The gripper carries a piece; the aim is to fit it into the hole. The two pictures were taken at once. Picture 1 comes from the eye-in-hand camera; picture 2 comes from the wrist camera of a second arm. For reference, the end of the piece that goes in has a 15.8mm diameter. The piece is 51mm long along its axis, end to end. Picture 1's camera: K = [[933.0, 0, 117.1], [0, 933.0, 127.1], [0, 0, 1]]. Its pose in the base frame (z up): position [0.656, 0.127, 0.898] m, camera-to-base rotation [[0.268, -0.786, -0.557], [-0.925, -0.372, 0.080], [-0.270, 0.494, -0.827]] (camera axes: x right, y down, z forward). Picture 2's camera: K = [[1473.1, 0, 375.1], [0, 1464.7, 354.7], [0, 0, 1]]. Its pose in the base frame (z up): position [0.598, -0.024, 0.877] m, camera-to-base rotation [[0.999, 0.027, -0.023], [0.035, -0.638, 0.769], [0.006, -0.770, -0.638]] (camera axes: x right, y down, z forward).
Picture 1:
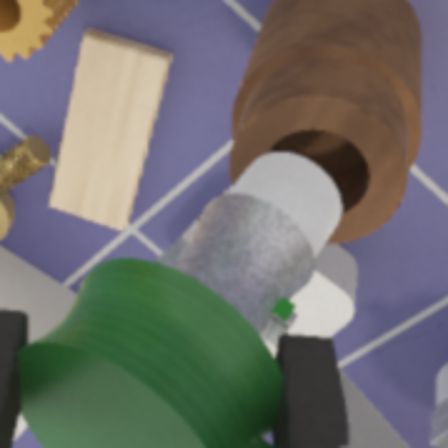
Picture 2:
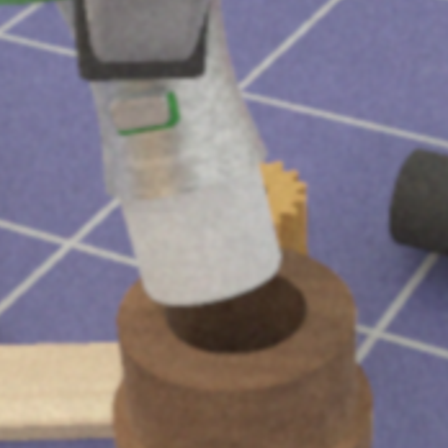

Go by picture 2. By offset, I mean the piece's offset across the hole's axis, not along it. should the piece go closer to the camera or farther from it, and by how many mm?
closer to the camera, 2.5 mm
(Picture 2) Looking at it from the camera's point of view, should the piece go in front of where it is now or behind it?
front
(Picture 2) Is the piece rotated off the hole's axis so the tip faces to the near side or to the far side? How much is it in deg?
Near side, 17°
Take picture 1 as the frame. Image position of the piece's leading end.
x=294, y=192
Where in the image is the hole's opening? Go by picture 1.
x=315, y=174
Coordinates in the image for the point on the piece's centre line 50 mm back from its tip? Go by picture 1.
x=116, y=435
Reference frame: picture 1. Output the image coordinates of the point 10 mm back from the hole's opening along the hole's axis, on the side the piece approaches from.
x=309, y=211
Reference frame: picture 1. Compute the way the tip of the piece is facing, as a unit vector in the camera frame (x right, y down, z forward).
[0.55, -0.53, 0.64]
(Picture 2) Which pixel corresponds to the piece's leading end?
x=214, y=277
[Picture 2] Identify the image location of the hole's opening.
x=236, y=310
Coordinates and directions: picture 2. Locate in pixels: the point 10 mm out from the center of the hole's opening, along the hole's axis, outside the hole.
x=231, y=238
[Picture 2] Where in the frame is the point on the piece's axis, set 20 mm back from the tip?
x=170, y=108
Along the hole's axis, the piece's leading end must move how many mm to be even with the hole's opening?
3.0 mm
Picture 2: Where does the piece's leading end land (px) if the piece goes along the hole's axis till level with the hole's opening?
x=216, y=298
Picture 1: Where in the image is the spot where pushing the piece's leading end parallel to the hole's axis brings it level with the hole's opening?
x=296, y=182
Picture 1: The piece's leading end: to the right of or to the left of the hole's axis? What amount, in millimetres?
Left, 2.6 mm
